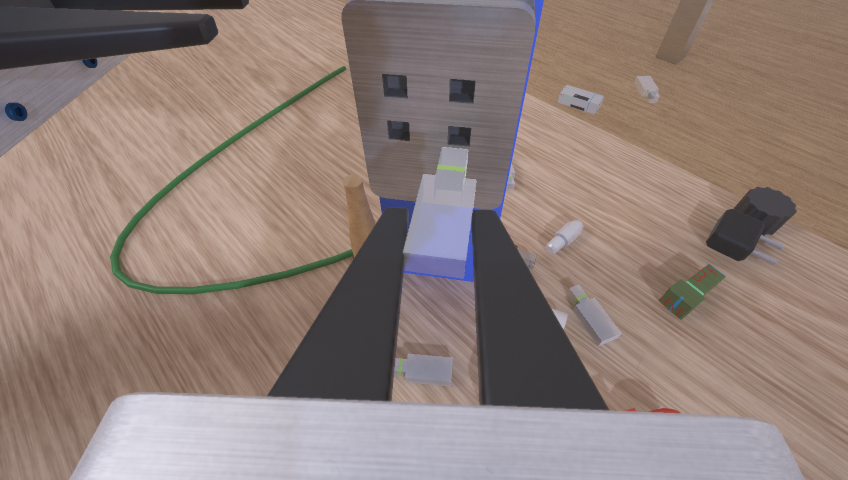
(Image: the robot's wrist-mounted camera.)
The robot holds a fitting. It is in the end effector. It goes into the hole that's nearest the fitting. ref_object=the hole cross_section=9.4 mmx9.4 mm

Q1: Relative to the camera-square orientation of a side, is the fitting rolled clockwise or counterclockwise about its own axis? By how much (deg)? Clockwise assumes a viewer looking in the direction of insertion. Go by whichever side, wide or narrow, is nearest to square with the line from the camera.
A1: Counterclockwise, 6°
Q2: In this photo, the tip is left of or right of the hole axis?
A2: Right
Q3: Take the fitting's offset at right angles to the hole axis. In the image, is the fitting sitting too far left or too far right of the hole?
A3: Right
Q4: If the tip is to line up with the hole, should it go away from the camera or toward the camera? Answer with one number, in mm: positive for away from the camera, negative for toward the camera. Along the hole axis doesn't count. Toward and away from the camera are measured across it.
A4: 4.3
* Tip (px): (454, 157)
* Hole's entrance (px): (461, 91)
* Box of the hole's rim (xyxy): [449, 79, 474, 103]
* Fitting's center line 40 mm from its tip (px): (435, 258)
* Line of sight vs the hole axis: 31°
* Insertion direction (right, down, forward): [0.17, -0.77, 0.61]
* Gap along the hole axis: 45.4 mm
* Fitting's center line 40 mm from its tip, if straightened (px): (435, 258)
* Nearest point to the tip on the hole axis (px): (446, 166)
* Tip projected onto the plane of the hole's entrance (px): (468, 82)
